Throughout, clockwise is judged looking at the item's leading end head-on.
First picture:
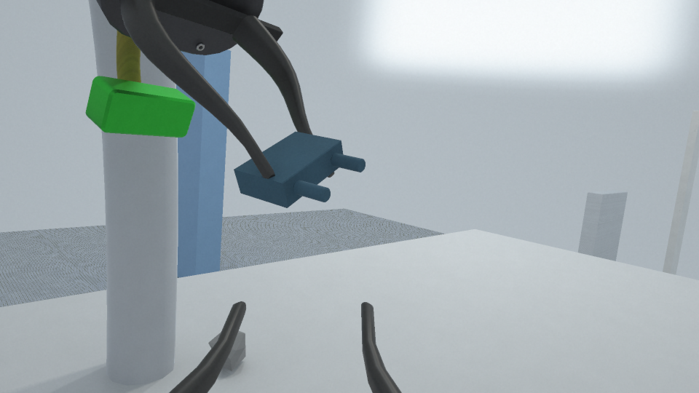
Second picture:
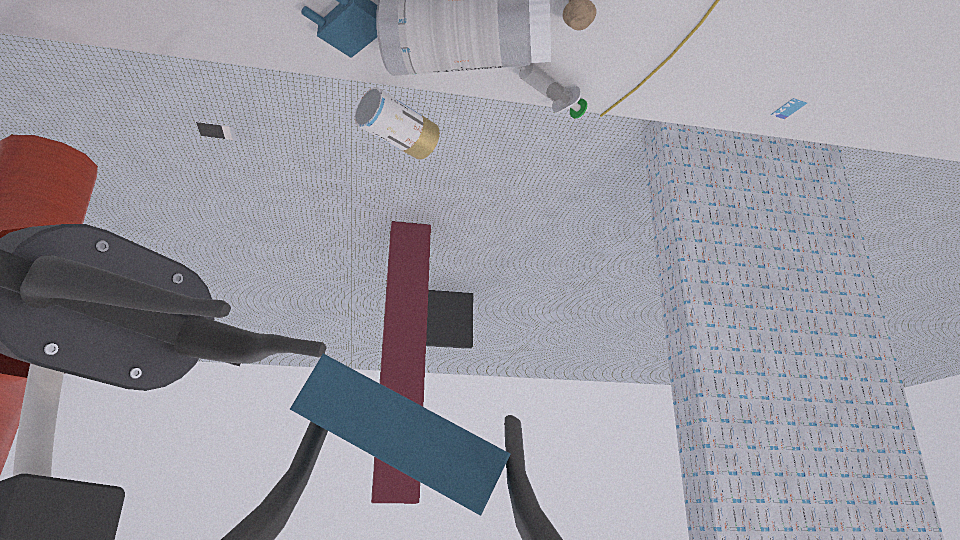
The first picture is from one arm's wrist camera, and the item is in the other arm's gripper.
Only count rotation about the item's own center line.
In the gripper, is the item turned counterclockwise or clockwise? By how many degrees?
27.0° counterclockwise
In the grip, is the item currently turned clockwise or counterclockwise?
Counterclockwise
